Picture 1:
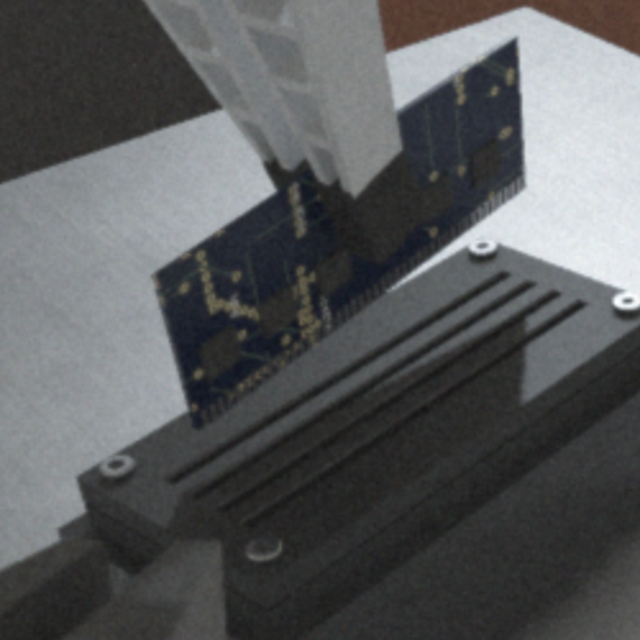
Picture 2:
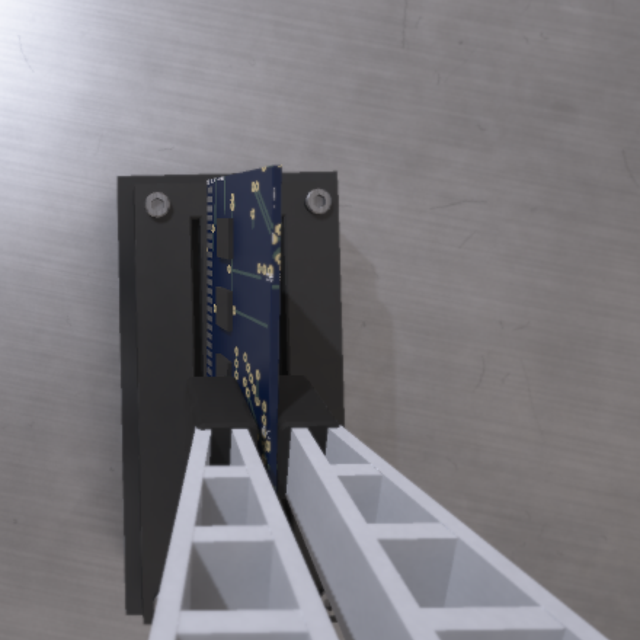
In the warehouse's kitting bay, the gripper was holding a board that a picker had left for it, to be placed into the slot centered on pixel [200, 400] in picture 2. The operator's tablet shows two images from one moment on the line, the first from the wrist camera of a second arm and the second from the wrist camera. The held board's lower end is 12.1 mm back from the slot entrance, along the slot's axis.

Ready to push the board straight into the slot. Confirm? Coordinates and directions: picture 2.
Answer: Not yet. Tilt the board's back end 8° left and 7° up in the image, pivoting on its leading end. Shift the board 7.0 mm down in the image. Then slide it straight in.
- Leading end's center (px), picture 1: (371, 300)
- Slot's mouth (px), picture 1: (351, 368)
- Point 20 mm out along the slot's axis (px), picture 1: (337, 278)
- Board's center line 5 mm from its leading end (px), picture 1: (368, 280)
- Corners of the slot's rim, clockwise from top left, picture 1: (173, 474), (497, 275), (504, 277), (181, 478)
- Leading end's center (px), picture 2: (209, 380)
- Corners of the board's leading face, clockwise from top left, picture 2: (207, 190), (214, 190), (212, 559), (205, 559)
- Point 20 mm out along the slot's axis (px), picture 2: (214, 420)
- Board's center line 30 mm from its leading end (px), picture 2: (260, 429)
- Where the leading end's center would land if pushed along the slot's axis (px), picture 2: (201, 372)
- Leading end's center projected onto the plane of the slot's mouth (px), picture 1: (378, 353)
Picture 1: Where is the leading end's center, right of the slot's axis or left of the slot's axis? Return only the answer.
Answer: Right
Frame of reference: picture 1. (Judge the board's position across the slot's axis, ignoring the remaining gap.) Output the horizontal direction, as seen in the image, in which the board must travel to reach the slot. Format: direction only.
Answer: left
